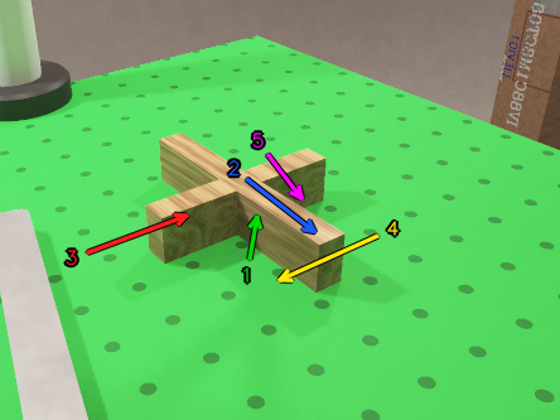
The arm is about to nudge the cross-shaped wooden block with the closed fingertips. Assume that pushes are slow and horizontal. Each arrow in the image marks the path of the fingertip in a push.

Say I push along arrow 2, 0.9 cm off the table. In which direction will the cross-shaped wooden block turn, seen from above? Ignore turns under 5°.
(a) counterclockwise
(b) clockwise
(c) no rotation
b
